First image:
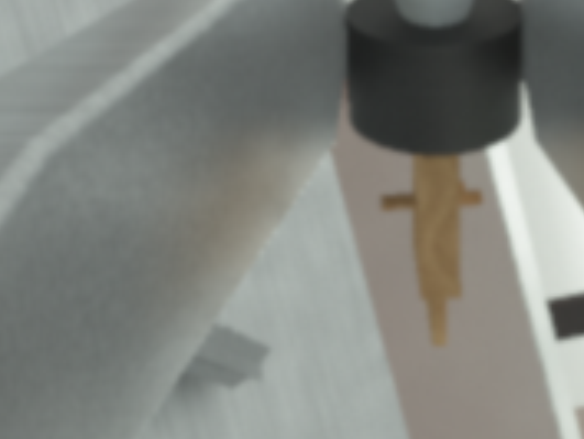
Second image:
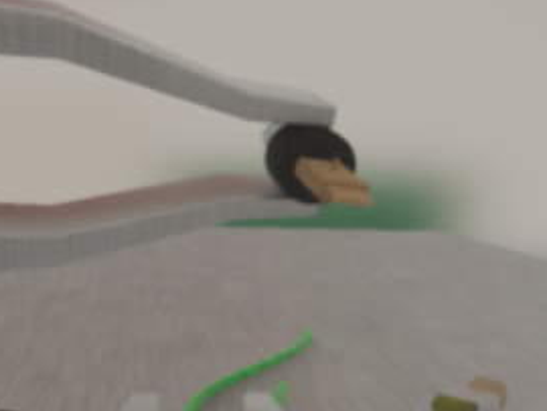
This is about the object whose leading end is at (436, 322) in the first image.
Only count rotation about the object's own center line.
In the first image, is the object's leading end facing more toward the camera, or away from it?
away
